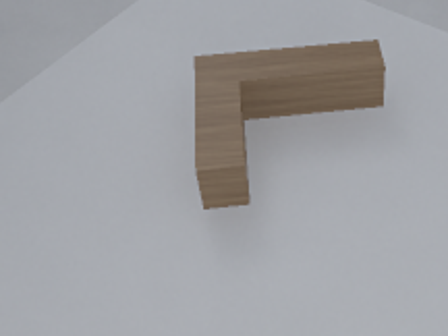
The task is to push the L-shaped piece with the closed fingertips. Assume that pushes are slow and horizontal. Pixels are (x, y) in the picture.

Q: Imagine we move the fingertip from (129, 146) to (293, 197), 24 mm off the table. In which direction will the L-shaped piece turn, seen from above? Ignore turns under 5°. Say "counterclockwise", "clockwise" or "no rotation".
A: counterclockwise
